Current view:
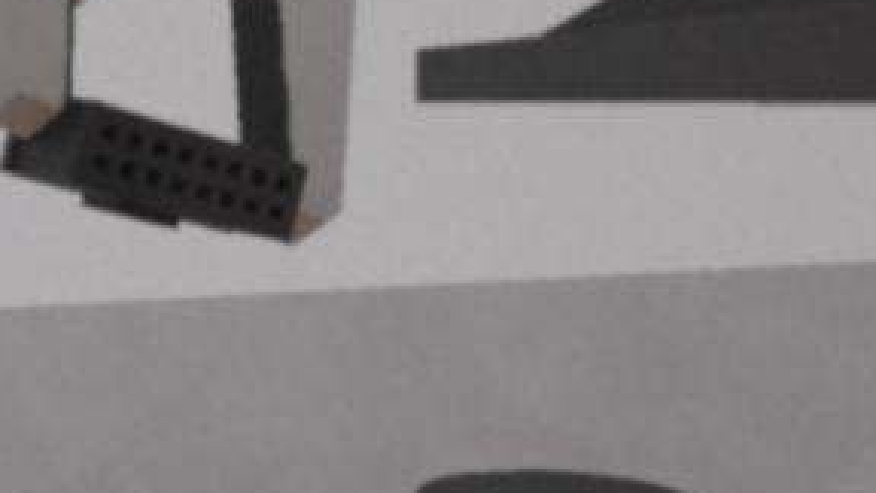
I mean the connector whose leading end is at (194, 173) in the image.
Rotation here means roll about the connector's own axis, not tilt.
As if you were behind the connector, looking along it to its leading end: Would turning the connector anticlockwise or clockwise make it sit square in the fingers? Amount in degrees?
6° anticlockwise
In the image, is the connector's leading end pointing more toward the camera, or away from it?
toward
